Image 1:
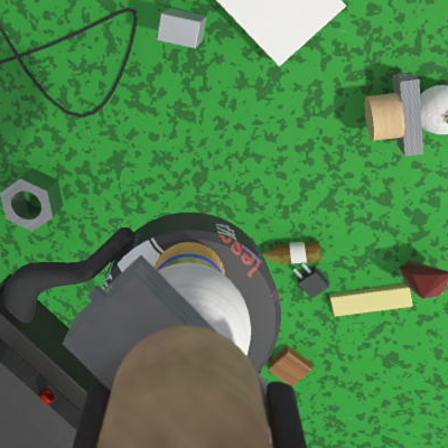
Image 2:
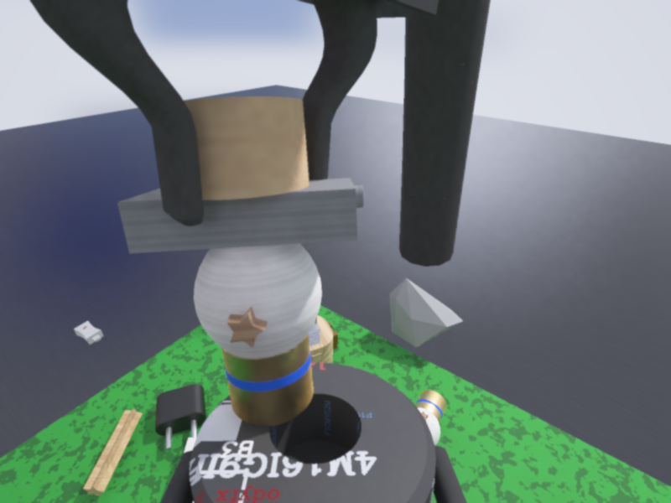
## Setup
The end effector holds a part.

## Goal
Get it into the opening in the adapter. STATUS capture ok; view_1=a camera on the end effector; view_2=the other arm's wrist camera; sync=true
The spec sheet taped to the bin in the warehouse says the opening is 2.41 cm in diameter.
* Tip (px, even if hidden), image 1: (188, 276)
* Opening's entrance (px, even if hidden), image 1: (193, 320)
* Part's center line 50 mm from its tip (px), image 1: (186, 368)
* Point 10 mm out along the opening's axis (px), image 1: (194, 338)
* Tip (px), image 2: (273, 397)
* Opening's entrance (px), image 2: (315, 424)
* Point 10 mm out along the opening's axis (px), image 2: (315, 393)
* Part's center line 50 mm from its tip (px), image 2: (251, 227)
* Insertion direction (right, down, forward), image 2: [0.00, 0.95, 0.31]
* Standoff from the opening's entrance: 1 mm
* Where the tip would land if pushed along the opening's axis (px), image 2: (273, 399)
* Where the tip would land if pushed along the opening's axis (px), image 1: (188, 274)
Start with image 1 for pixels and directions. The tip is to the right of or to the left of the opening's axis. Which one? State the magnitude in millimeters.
0 mm
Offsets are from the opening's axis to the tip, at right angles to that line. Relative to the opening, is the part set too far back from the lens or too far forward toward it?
Too far forward toward the lens, 16 mm.
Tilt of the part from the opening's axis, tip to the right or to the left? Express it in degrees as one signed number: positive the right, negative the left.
1.8
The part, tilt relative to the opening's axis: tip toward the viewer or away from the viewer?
Away
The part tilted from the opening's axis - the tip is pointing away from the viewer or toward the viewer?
Away
